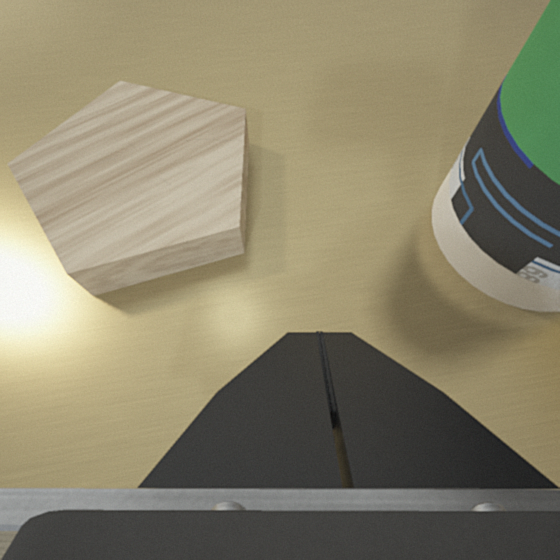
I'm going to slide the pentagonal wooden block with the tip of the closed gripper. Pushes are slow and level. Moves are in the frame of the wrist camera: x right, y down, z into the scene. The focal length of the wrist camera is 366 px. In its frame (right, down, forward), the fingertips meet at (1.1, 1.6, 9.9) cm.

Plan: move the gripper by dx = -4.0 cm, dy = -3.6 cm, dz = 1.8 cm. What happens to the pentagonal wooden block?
It slides along with almost no turn.
